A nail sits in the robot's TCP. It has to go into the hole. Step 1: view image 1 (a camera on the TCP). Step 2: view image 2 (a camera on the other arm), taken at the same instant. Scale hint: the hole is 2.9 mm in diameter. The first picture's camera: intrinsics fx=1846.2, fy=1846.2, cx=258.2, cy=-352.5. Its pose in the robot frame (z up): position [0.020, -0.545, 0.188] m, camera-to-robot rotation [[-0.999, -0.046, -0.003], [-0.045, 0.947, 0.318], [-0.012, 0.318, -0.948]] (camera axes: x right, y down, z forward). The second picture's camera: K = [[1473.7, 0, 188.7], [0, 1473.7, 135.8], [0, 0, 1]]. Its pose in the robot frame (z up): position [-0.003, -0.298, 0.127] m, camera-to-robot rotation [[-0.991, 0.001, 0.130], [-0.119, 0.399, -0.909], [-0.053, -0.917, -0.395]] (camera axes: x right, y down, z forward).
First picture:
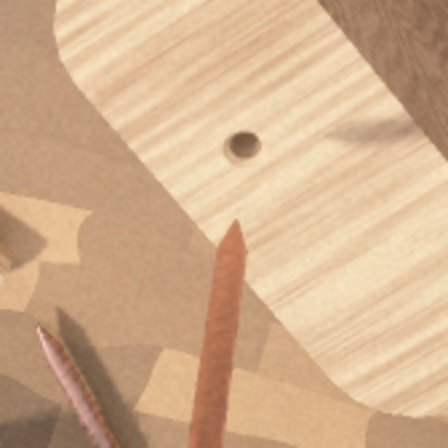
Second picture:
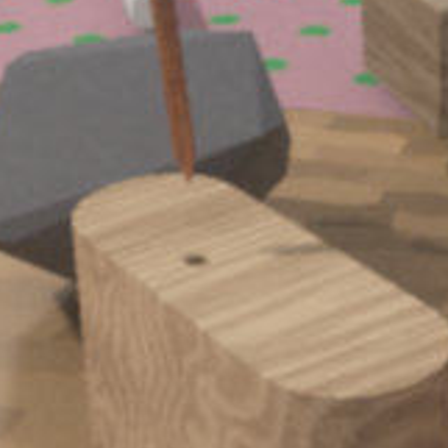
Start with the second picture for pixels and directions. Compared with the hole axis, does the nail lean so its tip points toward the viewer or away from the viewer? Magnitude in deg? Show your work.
Tip at (189, 182)
20 mm back along its center line: (165, 22)
If it were straight, that would be at (179, 16)
The difference has a component of 3.9 px toward the viewer
At about 2.96 px/mm, that's 3.9 / 2.96 = 1.3 mm
Its rear end leans asin(1.3 / 20) = 4° that way, so its tip points away from the viewer
Answer: Away, 4°
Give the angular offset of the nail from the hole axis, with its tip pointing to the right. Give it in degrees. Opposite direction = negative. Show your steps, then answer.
Tip at (189, 182)
20 mm back along its center line: (165, 22)
If it were straight, that would be at (179, 16)
The difference has a component of 14.2 px to the left
At about 9.2 px/mm, that's 14.2 / 9.2 = 1.5 mm
Its rear end leans asin(1.5 / 20) = 4° that way, so its tip points to the right
Answer: +4
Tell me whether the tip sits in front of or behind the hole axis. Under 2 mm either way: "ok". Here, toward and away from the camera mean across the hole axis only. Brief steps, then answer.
The second picture: tip at (189, 182), hole at (198, 257)
The first picture: tip at (236, 220), hole at (245, 149)
Let g be the gap along the axis, d the offset away from the second picture's camera, and s the offset to the right in the second picture
s ≈ -0.6 mm
In the second picture it looks 8.7 mm out along the axis: 0.88 g + 0.47 d = 8.7
In the first picture it looks 5.9 mm out along the axis: 0.56 g - 0.82 d - 0.11 s = 5.9
Solving: g = 10.0 mm, d = -0.3 mm
Answer: ok
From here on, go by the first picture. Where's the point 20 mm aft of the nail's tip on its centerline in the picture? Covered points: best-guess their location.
(211, 399)
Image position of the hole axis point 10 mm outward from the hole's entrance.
(242, 216)
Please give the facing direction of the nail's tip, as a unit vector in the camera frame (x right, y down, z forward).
[0.08, -0.39, 0.92]
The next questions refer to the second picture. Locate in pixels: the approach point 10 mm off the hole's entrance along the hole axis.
(194, 180)
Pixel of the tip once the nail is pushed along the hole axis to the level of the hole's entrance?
(193, 259)
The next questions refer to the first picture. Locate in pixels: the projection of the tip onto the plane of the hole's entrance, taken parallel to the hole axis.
(238, 152)
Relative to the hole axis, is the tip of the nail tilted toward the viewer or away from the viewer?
Toward
